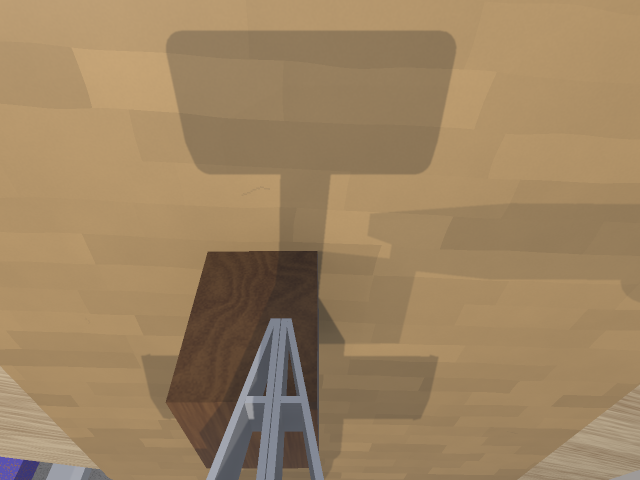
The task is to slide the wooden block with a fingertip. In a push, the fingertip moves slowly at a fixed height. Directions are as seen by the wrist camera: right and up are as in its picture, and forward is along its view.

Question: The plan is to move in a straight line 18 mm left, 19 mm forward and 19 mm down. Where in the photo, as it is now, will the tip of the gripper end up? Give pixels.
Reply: [233, 375]

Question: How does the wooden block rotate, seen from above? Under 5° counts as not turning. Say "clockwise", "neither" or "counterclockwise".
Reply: counterclockwise

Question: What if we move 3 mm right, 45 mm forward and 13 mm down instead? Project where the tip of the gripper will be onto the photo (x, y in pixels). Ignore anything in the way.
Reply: [300, 336]

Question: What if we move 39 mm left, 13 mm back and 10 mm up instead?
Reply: [126, 302]
